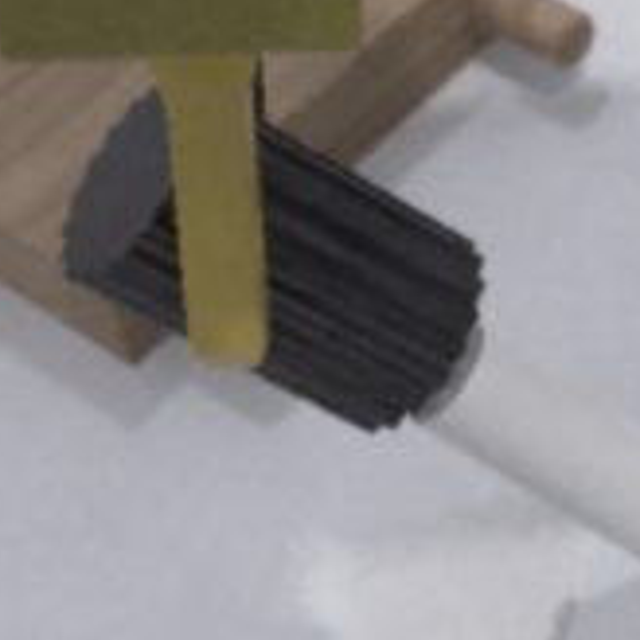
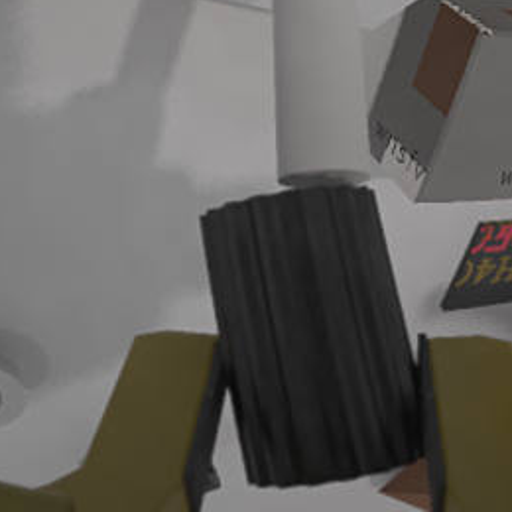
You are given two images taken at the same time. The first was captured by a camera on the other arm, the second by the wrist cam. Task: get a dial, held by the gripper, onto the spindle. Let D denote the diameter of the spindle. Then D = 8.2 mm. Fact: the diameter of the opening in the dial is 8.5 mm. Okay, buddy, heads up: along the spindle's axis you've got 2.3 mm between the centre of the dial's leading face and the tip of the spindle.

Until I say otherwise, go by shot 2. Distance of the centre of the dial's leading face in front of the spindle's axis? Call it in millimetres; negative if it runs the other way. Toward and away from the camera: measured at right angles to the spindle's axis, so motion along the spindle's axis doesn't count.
-0.2
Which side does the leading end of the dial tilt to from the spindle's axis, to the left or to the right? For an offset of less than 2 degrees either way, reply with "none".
left
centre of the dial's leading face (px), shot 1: (415, 334)
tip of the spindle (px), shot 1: (446, 373)
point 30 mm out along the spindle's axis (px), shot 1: (70, 138)
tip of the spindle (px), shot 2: (324, 180)
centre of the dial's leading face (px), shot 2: (287, 207)
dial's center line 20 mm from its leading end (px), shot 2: (333, 430)
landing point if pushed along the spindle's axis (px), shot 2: (286, 182)
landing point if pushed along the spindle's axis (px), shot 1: (442, 351)
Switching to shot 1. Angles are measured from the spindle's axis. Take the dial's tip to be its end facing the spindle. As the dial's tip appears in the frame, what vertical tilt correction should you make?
Tip tilted down
